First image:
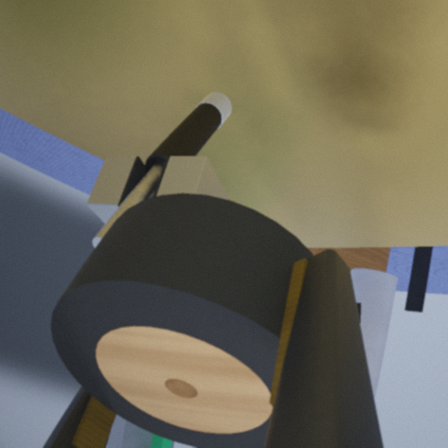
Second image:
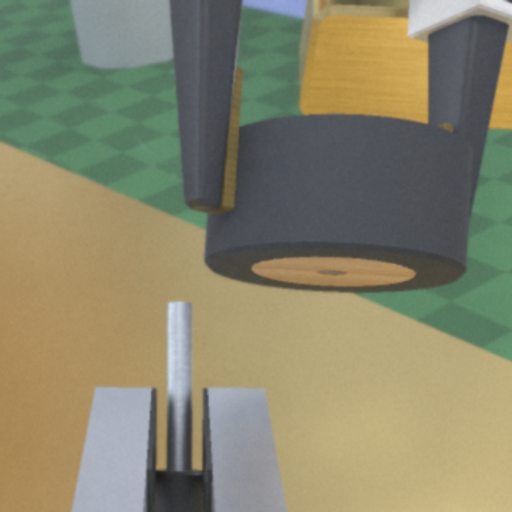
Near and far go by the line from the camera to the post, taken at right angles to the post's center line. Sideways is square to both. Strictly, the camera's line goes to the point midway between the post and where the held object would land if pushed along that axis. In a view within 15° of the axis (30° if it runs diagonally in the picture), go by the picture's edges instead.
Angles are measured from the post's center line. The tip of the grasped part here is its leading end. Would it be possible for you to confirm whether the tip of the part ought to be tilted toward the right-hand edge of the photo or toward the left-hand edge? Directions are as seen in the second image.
It ought to be tilted toward the right-hand edge.

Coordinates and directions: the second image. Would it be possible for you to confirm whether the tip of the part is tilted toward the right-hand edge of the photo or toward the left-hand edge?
It is tilted toward the left-hand edge.

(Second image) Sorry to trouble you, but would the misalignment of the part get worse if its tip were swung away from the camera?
No

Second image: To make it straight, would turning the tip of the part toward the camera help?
No

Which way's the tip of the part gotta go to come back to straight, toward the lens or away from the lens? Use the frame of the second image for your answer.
Away

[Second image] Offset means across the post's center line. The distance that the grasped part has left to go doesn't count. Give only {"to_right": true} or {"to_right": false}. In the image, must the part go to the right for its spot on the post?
{"to_right": false}

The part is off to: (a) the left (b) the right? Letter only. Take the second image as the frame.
b

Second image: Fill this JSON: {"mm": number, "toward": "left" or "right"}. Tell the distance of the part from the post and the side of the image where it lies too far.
{"mm": 26.8, "toward": "right"}

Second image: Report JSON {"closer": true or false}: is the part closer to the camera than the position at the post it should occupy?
{"closer": true}

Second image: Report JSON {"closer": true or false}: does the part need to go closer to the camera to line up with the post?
{"closer": false}
